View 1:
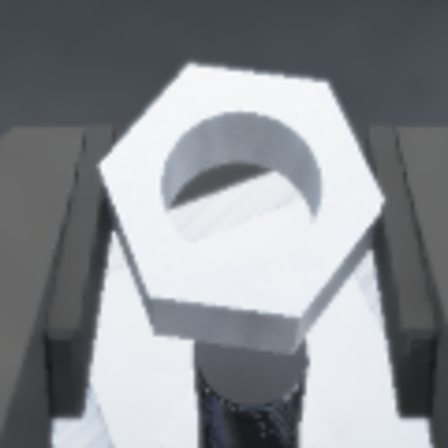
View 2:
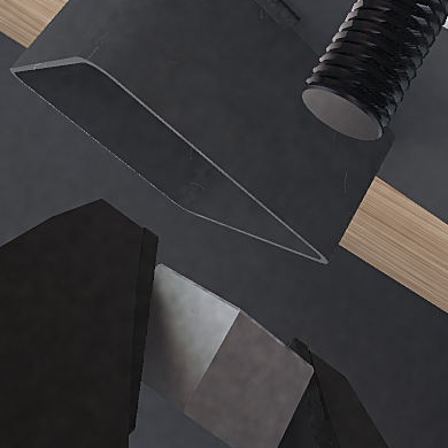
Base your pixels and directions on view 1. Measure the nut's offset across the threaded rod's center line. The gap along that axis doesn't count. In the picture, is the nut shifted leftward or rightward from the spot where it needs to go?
It's shifted leftward.

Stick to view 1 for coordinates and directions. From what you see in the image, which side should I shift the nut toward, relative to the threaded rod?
The right

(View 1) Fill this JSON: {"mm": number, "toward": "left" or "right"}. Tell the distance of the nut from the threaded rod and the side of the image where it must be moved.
{"mm": 1.2, "toward": "right"}

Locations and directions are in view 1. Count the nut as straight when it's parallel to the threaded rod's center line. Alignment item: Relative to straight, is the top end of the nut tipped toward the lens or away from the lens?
The top end is tipped 5° toward the lens.

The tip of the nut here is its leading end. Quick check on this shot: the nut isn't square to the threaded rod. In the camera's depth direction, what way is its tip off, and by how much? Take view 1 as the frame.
Away from the camera, 5°
